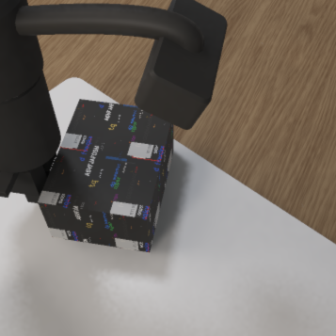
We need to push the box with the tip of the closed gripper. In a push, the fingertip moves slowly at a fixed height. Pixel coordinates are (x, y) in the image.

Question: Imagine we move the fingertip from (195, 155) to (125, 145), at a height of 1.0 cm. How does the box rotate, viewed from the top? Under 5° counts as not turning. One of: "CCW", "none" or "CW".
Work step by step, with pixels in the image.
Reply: In the image, it goes mostly left.
The center of mass is at (113, 173). Projected to the push's height, it's at (115, 184).
The push's line passes above the center of mass.
Pushing left, above the center of mass, turns it counterclockwise.
Answer: CCW
